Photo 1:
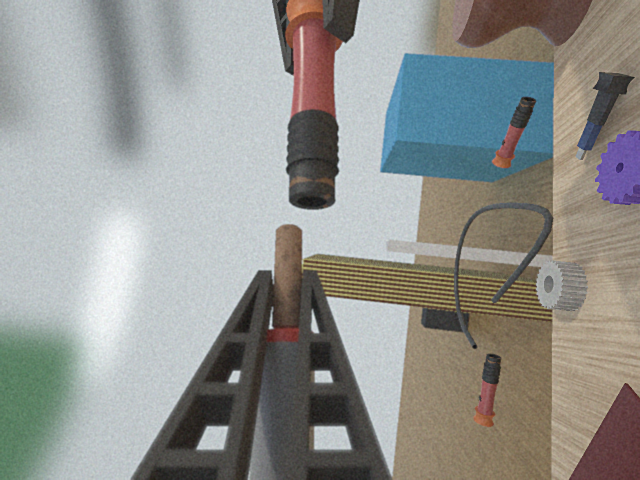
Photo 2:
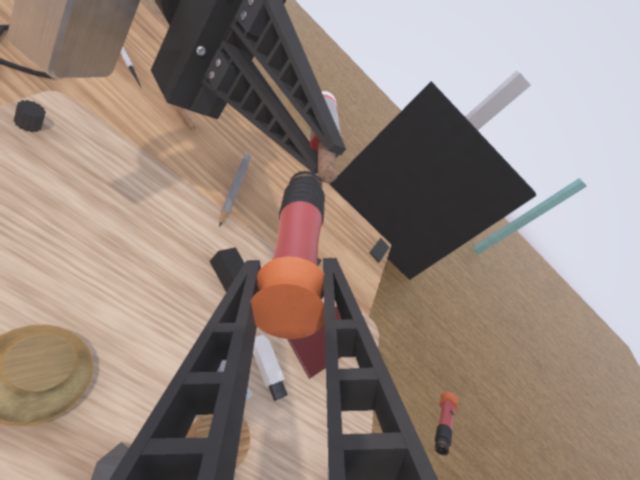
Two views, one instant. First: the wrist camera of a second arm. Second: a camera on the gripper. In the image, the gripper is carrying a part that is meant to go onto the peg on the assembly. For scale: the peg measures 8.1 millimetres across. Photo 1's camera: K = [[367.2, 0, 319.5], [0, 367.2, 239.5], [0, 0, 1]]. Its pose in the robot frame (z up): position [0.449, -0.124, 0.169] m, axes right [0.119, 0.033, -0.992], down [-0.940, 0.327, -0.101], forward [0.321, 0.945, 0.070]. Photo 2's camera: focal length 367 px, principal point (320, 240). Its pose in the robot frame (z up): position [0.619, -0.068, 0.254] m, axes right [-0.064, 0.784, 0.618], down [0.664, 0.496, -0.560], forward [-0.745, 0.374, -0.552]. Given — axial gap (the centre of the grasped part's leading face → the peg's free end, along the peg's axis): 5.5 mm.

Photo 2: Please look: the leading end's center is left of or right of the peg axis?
left

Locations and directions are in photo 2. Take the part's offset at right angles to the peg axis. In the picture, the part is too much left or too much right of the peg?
Too much left

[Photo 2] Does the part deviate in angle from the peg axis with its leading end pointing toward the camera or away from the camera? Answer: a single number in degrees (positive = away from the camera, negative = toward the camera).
1

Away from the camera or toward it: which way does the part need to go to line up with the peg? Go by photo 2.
toward

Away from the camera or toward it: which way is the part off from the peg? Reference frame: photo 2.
away

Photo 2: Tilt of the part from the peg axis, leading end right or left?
right

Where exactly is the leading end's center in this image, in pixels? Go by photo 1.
(312, 201)

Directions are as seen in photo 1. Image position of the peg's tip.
(289, 227)

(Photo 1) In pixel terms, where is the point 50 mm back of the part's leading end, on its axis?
(314, 60)

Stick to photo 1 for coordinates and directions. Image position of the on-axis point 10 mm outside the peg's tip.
(290, 197)

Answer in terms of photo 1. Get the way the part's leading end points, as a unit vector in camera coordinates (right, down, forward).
[-0.01, 0.96, -0.28]

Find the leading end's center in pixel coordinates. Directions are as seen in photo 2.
(305, 186)

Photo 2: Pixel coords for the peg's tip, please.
(327, 175)

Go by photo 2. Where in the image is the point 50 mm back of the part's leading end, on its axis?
(294, 262)

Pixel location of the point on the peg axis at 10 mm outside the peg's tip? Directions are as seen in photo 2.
(328, 187)

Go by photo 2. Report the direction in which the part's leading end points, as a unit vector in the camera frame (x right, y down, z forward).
[0.03, -0.58, 0.82]

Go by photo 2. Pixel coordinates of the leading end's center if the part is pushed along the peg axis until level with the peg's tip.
(306, 179)

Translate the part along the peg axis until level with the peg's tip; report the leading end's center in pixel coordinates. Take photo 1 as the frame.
(311, 219)
